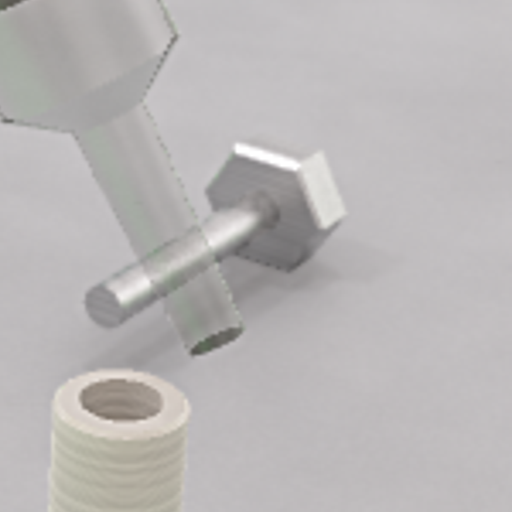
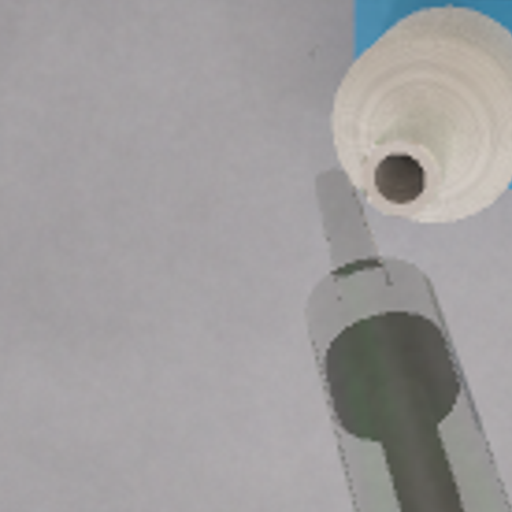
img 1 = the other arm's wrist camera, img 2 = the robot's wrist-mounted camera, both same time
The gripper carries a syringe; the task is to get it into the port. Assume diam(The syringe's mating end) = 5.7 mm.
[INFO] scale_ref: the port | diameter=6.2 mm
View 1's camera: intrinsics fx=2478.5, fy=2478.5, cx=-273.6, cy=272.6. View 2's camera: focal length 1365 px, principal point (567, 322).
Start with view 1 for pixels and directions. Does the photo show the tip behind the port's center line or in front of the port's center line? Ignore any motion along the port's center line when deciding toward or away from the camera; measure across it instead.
Behind
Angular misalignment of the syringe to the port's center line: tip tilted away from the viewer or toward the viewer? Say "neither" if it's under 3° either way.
Toward
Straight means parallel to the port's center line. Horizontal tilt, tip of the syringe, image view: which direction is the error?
Right
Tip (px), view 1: (216, 341)
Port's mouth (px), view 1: (121, 400)
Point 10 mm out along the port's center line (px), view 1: (128, 278)
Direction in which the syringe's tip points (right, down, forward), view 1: [0.45, 0.89, 0.12]
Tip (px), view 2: (333, 184)
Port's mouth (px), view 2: (399, 178)
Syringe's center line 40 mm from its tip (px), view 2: (409, 434)
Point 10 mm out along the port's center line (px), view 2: (387, 199)
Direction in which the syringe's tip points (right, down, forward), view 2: [-0.30, -0.68, 0.67]
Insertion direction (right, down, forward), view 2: [0.03, -0.34, 0.94]
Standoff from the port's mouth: 0.0036 m
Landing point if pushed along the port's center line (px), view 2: (338, 177)
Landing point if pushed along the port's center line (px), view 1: (213, 384)
